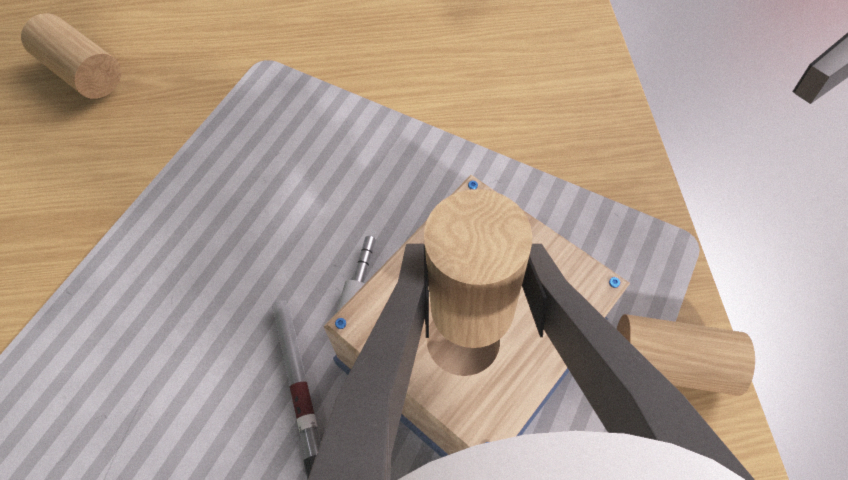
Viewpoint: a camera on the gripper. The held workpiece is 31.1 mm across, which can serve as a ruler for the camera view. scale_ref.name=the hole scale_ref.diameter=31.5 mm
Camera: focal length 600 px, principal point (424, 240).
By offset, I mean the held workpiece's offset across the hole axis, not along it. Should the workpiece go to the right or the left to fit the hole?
It should go to the left.
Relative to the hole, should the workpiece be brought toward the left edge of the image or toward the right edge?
It should be brought toward the left edge.
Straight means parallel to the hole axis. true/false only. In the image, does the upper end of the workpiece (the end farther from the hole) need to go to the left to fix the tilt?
false
